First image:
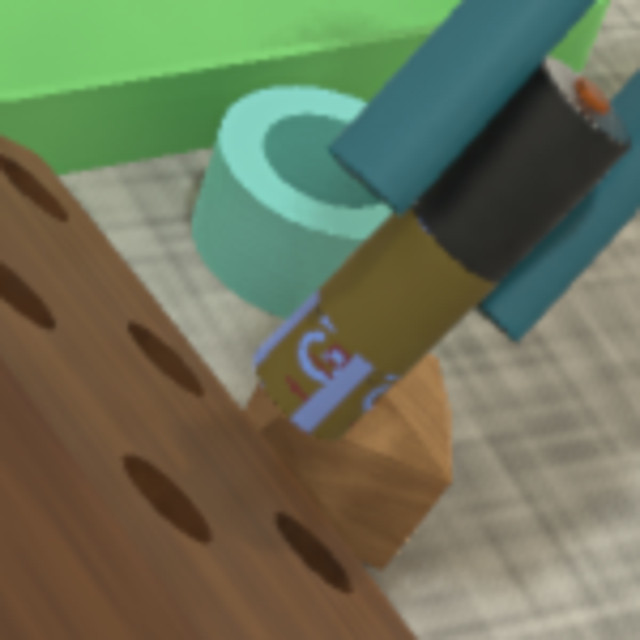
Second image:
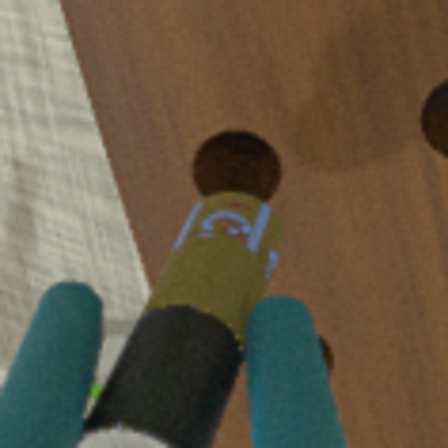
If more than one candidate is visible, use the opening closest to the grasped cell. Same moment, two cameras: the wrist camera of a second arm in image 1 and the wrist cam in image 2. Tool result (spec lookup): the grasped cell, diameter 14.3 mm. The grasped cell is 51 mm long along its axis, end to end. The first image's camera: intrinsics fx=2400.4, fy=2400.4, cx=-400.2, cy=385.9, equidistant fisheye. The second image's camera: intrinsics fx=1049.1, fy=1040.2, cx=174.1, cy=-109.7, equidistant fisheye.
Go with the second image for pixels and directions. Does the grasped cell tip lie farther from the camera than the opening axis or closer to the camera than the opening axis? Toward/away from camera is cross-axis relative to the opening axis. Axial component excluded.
farther

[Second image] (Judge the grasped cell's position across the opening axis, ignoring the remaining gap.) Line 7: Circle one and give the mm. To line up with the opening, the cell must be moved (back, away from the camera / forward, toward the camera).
Forward, toward the camera, 1.2 mm

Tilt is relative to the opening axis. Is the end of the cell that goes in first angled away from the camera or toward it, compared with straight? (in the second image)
toward

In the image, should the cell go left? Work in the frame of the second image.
Yes

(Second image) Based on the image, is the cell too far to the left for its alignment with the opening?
No
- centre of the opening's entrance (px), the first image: (167, 498)
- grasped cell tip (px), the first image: (297, 396)
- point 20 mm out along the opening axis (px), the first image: (282, 381)
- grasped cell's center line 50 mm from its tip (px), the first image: (588, 100)
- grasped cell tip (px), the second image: (236, 232)
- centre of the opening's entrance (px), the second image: (236, 171)
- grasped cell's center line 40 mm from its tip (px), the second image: (158, 412)
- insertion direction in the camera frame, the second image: [0.15, -0.11, 0.98]
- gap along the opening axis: 19.9 mm
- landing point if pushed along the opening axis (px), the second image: (248, 181)
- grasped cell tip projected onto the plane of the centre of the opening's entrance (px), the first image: (182, 512)

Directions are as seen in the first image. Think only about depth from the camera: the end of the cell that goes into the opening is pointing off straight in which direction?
Away from the camera

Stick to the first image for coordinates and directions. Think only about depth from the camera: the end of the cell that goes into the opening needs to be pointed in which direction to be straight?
Toward the camera
